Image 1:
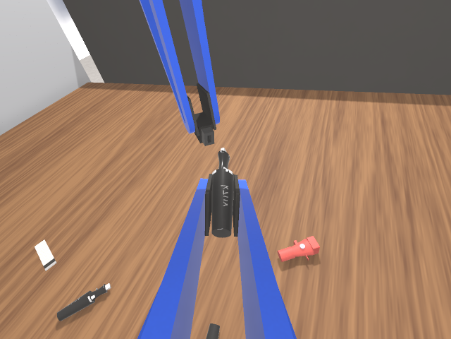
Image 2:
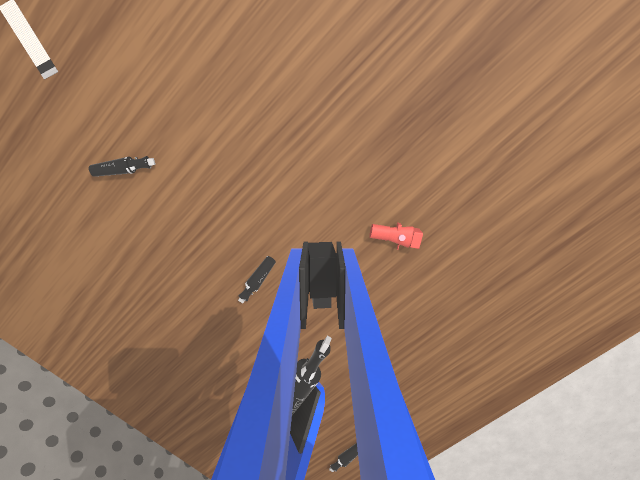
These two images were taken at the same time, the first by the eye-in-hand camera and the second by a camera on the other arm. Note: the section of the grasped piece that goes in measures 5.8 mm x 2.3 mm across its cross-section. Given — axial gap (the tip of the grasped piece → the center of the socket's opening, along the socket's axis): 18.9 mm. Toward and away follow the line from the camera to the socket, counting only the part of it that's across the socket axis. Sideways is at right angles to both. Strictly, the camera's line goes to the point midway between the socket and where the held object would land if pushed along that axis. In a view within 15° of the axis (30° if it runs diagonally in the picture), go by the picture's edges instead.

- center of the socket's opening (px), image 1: (209, 138)
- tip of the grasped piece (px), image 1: (224, 150)
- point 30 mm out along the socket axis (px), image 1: (226, 166)
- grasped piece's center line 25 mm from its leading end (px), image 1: (223, 181)
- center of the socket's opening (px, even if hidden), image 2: (321, 300)
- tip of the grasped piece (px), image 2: (328, 340)
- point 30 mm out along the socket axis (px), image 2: (320, 355)
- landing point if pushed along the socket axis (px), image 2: (329, 304)
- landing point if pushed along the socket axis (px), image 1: (213, 134)
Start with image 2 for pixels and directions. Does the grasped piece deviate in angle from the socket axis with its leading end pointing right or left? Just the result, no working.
right
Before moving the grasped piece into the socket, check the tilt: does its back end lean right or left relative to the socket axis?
left
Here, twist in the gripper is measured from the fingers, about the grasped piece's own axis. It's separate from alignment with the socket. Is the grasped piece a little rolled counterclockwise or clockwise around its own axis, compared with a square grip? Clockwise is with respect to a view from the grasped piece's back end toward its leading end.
counterclockwise
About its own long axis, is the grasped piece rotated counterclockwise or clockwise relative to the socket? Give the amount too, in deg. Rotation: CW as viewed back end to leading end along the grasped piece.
Hard to tell from this view: probably between 16° counterclockwise and 45° counterclockwise. I'd look again from closer, or from another side.
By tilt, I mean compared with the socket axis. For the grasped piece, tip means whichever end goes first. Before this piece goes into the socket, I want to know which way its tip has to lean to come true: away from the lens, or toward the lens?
Away from the lens
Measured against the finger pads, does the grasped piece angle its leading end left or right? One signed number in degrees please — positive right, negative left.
0
